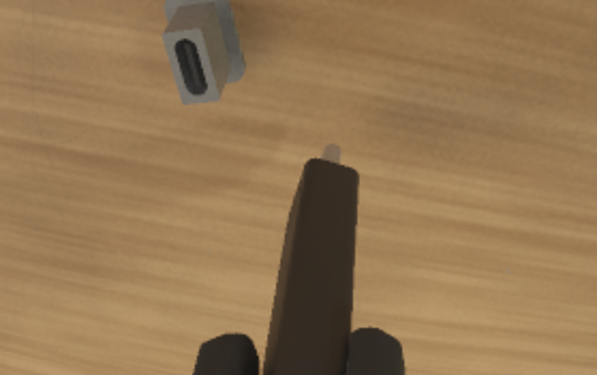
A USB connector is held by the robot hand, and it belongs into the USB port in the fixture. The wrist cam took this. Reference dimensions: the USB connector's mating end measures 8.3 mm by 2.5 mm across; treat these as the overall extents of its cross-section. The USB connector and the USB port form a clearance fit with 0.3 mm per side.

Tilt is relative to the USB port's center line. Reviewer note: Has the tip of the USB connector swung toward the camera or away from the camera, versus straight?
The tip has swung 5.7° away from the camera.

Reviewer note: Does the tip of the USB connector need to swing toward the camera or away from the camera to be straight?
The tip needs to swing 5.7° toward the camera.

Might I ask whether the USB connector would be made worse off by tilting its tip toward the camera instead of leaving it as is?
No

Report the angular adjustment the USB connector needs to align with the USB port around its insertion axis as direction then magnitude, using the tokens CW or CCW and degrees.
CCW 25.0

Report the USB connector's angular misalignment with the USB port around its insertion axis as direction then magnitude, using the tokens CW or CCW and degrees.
CW 25.0

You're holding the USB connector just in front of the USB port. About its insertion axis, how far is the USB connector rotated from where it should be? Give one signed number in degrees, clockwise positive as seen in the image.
+25.0°

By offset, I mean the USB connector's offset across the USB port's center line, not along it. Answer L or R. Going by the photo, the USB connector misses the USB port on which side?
R

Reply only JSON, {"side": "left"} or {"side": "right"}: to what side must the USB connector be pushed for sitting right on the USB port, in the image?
{"side": "left"}

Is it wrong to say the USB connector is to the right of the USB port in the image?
No

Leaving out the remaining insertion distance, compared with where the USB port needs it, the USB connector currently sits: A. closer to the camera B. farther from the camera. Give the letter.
B

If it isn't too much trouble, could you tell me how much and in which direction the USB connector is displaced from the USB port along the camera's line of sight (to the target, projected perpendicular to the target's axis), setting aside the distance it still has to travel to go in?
8.6 mm away from the camera

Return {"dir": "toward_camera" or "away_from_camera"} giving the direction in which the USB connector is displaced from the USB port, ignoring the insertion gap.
{"dir": "away_from_camera"}
